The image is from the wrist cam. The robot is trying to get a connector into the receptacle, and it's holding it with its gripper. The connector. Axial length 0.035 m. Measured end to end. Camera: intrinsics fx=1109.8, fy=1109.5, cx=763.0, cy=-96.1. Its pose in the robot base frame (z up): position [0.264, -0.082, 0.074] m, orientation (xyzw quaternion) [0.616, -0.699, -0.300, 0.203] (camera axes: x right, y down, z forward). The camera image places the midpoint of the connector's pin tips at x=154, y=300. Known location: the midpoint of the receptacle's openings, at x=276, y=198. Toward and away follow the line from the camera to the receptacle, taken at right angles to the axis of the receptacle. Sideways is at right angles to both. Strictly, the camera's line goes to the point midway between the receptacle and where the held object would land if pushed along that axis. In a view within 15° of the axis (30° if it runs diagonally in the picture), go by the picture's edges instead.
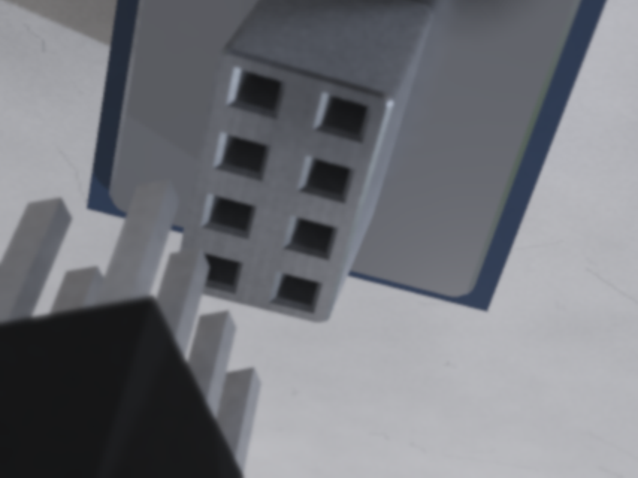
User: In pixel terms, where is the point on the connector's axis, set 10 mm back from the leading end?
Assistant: x=122, y=405
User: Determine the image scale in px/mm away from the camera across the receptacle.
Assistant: 7.7
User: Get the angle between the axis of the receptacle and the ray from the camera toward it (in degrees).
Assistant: 47
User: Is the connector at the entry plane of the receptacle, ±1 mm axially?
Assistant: no
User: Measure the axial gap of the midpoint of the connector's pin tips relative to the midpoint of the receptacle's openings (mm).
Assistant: 14.5
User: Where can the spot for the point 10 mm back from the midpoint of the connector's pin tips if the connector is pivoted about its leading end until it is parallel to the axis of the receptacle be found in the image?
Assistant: x=93, y=401
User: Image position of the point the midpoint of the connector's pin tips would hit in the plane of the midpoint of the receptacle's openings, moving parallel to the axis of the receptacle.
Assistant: x=225, y=183
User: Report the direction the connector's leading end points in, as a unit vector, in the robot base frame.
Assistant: [-0.12, 0.31, -0.94]
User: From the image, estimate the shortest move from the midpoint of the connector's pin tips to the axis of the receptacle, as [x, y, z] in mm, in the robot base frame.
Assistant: [-2.6, -4.2, 0.0]
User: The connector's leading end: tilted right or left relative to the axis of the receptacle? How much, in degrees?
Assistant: 12° left
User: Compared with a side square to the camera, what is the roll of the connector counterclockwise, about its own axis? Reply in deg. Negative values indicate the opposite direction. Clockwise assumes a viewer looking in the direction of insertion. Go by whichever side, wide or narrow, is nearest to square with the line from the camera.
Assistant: 28
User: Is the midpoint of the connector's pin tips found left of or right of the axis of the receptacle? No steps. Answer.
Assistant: left
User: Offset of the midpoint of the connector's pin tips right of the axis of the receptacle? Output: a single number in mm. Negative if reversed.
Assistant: -4.9
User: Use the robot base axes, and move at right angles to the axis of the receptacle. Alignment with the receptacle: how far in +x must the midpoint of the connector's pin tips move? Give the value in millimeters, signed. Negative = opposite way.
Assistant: -2.6
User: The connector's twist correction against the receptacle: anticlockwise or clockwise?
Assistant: The twist correction is clockwise.
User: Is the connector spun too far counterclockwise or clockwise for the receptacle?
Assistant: Counterclockwise
